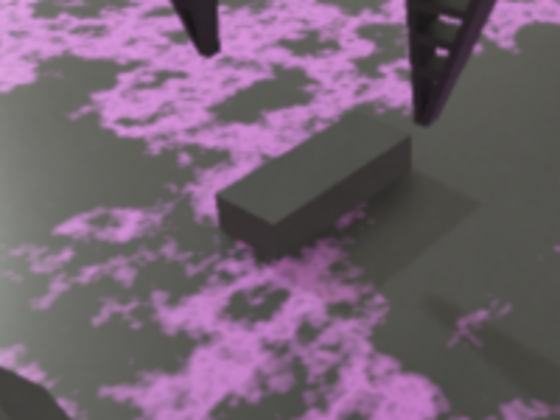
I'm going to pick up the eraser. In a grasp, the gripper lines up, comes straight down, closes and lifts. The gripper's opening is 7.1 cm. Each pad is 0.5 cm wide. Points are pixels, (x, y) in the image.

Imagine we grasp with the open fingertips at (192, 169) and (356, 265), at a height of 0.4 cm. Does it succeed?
Yes.
